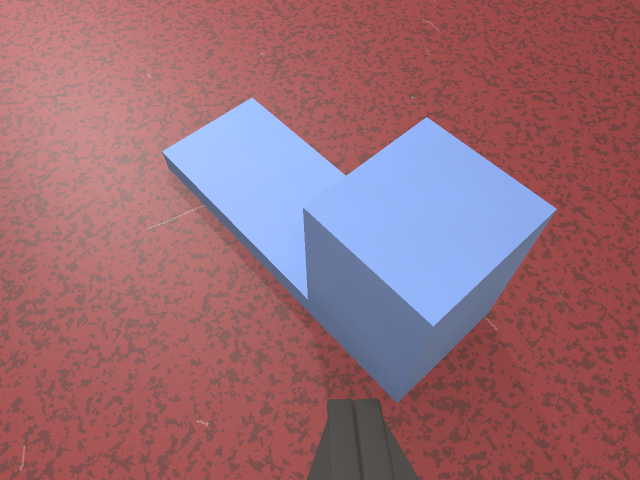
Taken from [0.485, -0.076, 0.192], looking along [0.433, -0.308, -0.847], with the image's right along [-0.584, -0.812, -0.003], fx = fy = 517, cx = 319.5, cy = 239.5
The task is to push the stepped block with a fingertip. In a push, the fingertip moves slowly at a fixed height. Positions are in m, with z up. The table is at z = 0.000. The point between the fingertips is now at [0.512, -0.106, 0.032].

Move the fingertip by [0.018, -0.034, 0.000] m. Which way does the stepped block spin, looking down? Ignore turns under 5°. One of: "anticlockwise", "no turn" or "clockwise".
anticlockwise
